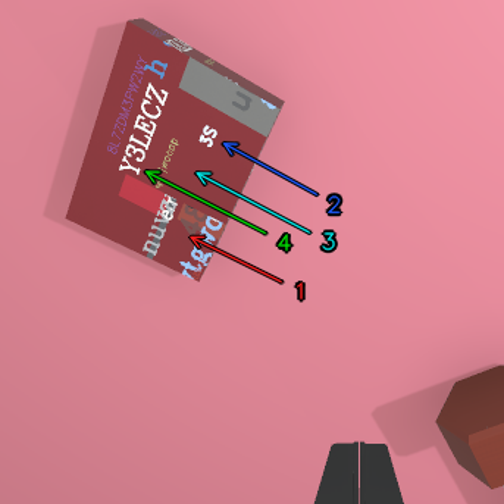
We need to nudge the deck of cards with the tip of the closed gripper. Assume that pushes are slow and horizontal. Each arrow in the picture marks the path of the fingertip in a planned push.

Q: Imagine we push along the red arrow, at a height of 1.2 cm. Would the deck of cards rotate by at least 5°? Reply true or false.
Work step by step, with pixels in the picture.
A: The push goes from [281, 281] to [191, 237].
In the picture, it goes mostly left.
The center of mass is at [173, 161].
The push's line passes below the center of mass.
Pushing left, below the center of mass, turns it clockwise.
Answer: true
